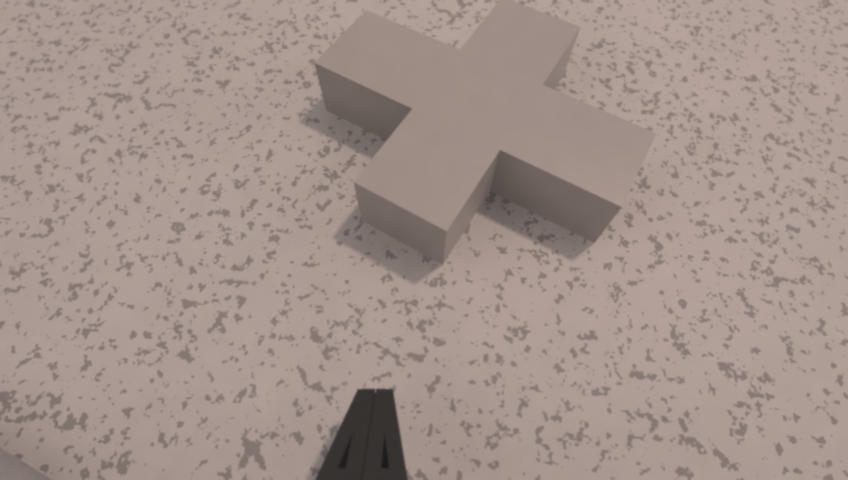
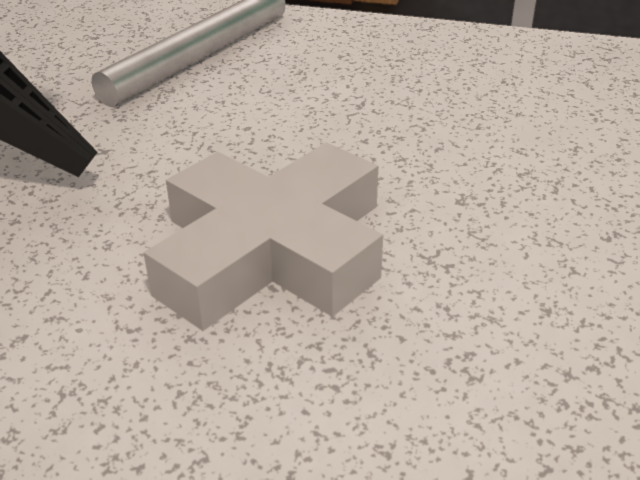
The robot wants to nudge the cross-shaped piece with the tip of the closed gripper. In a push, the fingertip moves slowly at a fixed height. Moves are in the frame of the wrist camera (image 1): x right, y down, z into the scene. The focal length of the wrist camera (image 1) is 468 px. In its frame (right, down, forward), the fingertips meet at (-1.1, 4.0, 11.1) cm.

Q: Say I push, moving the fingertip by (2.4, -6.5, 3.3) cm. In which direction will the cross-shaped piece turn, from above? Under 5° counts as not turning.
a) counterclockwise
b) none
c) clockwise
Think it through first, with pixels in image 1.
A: The push goes from (376, 408) to (463, 160).
In image 1, it goes mostly up.
The center of mass is at (474, 120). Projected to the push's height, it's at (475, 114).
The push's line passes through the center of mass.
Pushing up, through the center of mass, slides it with almost no turn.
Answer: b

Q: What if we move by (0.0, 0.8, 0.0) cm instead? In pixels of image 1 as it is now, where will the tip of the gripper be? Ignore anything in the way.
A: (376, 444)

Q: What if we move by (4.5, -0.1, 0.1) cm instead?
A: (564, 403)

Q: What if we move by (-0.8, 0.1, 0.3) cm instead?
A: (344, 407)

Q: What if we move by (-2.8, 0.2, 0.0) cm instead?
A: (260, 418)

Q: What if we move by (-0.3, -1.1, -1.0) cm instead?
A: (355, 375)

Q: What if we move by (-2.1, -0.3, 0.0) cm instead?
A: (287, 394)

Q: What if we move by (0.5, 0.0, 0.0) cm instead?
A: (398, 408)
